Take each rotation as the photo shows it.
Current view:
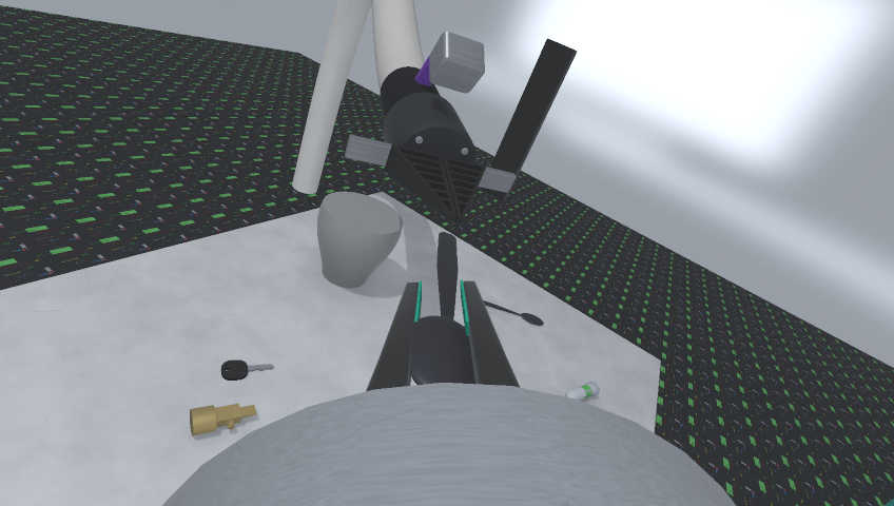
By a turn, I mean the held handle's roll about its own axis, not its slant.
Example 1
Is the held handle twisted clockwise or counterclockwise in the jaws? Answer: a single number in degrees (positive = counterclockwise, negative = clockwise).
-21.9
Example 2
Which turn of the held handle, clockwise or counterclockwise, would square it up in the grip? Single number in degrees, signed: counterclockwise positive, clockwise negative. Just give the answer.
+21.9
